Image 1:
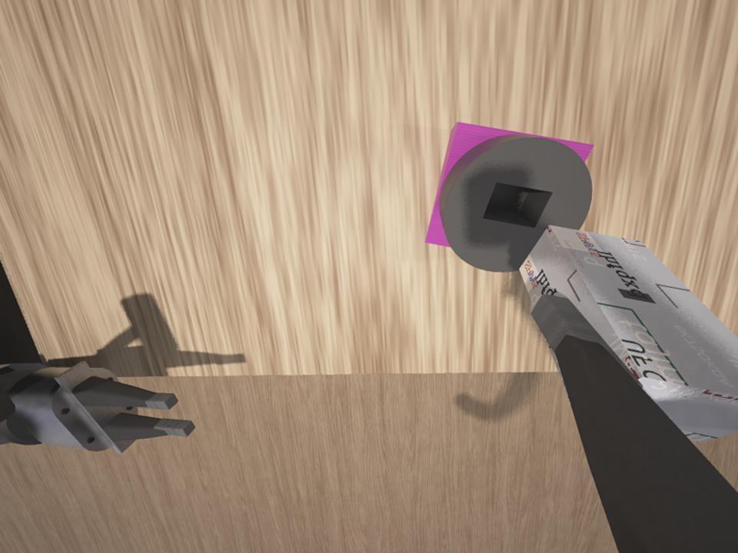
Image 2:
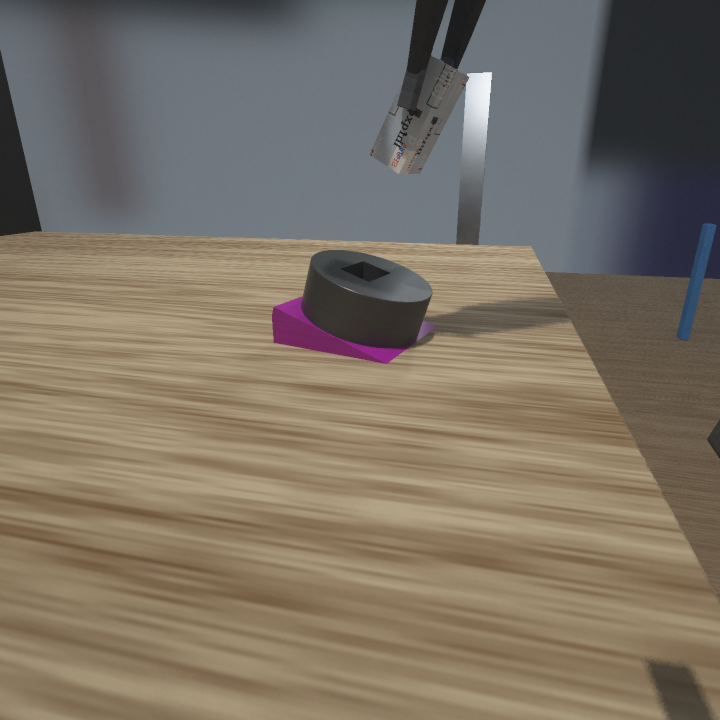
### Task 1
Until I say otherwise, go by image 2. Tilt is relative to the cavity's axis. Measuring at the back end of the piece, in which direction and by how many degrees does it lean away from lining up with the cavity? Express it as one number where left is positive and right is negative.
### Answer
-10.9°
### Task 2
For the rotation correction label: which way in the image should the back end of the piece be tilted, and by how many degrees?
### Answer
Left, 10.9°
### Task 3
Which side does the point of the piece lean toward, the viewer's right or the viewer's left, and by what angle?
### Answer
The viewer's left, 10.9°
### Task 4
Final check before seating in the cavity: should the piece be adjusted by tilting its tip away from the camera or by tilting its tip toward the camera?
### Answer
It should be adjusted by tilting its tip 4.6° toward the camera.
